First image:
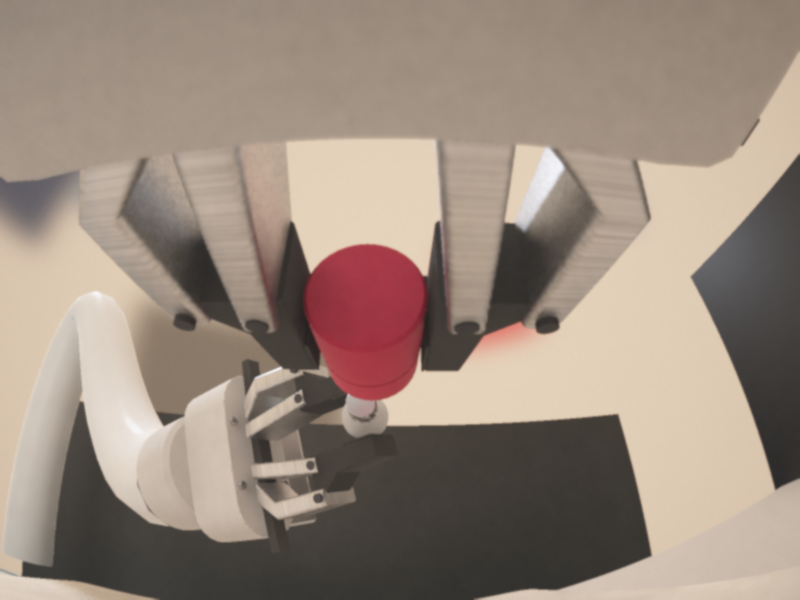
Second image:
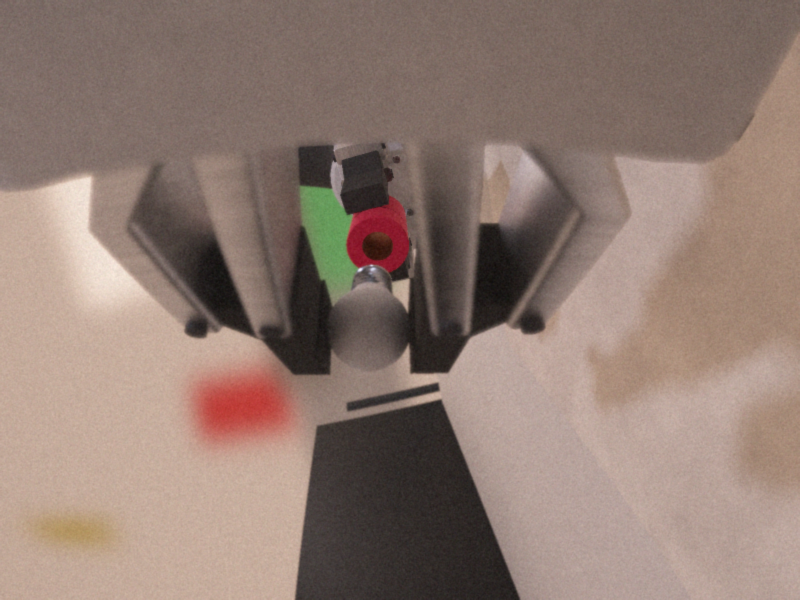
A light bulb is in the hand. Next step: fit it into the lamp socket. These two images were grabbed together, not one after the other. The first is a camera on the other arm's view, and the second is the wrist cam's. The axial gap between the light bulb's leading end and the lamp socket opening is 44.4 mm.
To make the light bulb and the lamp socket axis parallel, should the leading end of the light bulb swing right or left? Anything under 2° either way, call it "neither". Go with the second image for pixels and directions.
neither

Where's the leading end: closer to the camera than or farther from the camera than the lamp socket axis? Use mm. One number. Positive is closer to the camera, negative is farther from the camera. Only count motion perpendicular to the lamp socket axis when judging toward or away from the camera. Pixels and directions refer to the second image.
6.5

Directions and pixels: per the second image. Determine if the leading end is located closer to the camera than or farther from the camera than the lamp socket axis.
closer

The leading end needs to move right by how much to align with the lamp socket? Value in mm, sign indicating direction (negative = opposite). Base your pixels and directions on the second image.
0.9

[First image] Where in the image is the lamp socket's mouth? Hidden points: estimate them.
(372, 357)

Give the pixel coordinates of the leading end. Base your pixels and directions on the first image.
(360, 402)

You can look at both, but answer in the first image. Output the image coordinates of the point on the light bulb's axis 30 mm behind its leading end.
(365, 418)

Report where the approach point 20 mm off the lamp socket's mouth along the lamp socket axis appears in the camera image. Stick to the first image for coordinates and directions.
(375, 379)

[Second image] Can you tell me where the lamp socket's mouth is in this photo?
(377, 246)

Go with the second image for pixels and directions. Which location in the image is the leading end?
(372, 282)

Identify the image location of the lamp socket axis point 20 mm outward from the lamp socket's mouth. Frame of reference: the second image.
(376, 267)

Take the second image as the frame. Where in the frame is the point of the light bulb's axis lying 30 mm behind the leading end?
(368, 341)

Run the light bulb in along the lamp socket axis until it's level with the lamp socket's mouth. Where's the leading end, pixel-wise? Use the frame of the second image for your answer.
(376, 230)

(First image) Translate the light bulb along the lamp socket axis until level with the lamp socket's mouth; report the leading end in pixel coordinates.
(349, 361)

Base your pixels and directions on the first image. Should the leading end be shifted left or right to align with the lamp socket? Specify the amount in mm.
right, 6.6 mm
